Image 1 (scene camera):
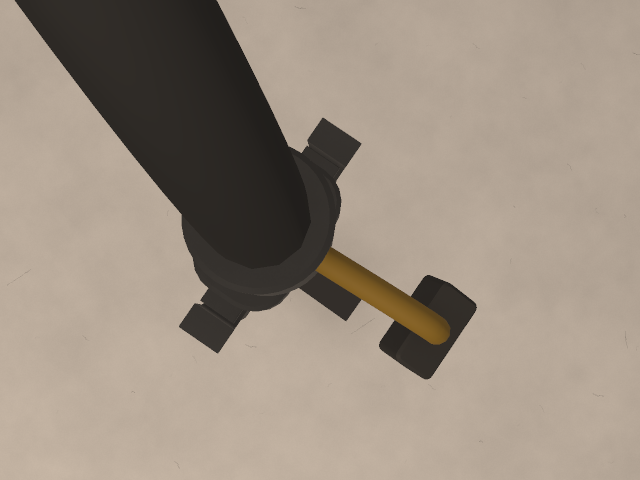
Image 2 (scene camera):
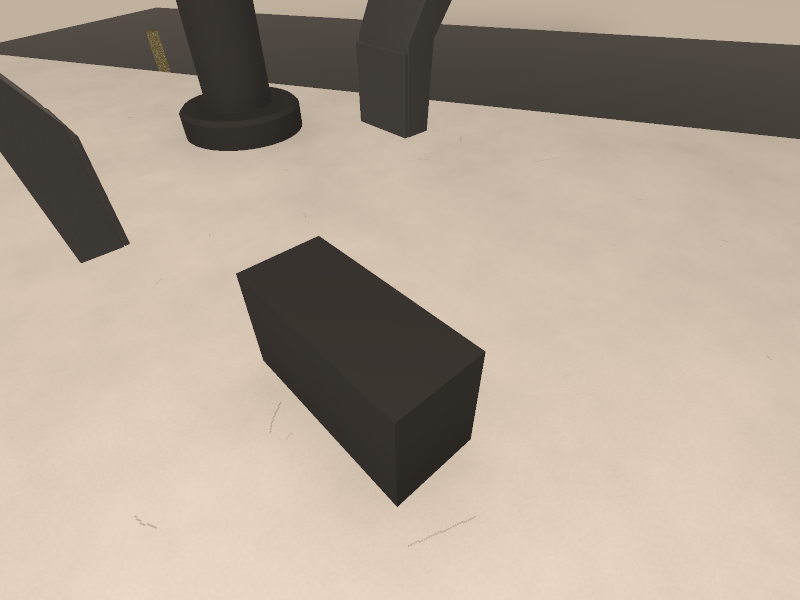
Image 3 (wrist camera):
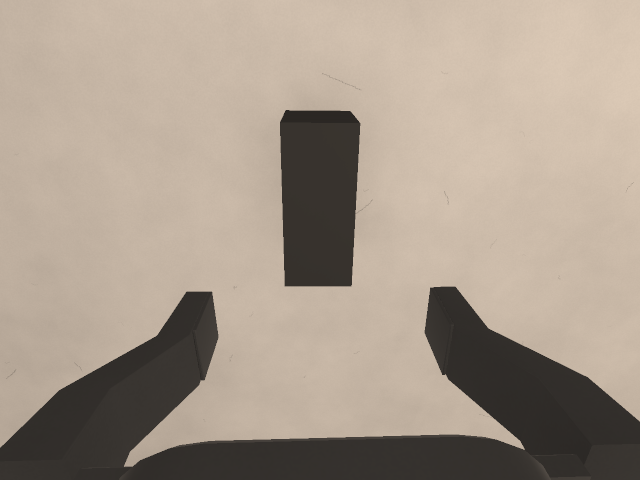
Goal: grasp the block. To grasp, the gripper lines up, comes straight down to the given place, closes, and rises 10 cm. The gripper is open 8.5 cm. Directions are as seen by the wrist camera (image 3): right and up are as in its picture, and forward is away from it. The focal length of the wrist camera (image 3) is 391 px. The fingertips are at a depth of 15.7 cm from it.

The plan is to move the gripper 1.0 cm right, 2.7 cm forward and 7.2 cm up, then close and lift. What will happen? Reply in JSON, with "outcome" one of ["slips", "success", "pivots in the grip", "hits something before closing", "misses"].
{"outcome": "success"}
